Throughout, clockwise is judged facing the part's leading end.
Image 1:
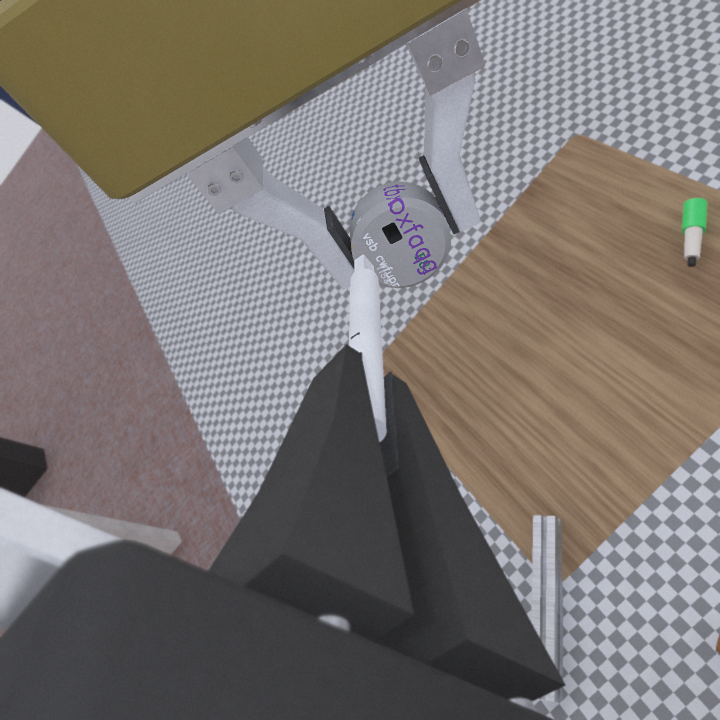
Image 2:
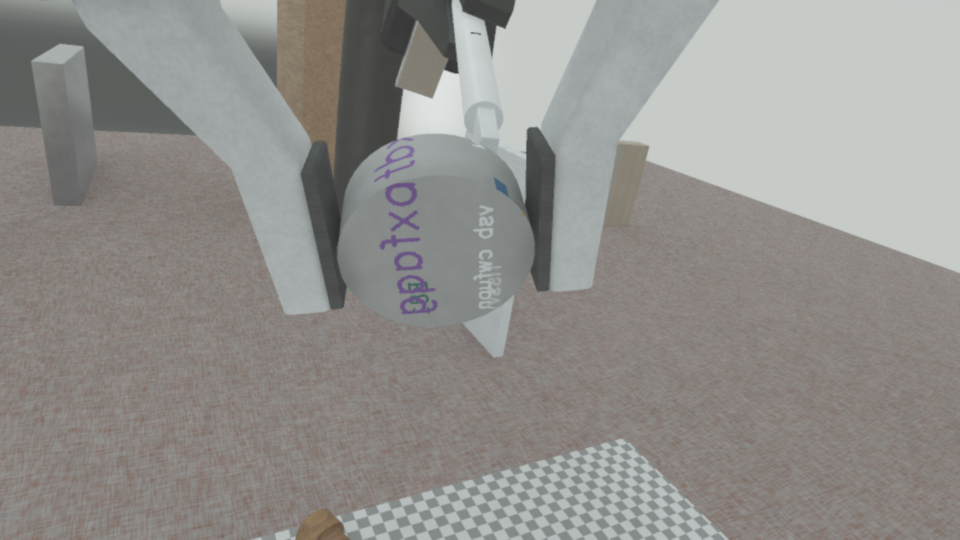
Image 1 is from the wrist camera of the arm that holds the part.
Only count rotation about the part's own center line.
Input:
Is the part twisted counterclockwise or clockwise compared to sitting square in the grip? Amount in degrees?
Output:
13° counterclockwise

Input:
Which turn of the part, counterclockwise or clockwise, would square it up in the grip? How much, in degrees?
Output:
13° clockwise
